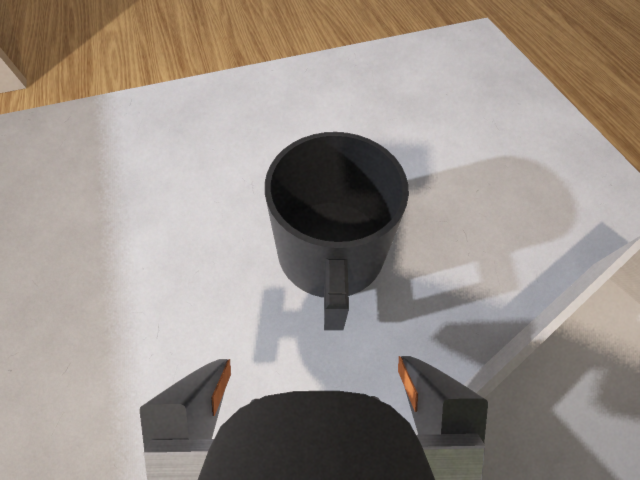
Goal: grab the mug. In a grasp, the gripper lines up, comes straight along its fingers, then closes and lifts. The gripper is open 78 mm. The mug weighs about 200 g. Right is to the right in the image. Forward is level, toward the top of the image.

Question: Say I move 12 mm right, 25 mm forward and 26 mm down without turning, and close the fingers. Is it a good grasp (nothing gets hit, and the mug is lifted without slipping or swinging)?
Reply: No.

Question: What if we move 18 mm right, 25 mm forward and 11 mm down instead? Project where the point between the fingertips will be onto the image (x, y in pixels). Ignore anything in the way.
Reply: (348, 319)

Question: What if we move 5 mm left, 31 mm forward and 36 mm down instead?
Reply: (307, 321)
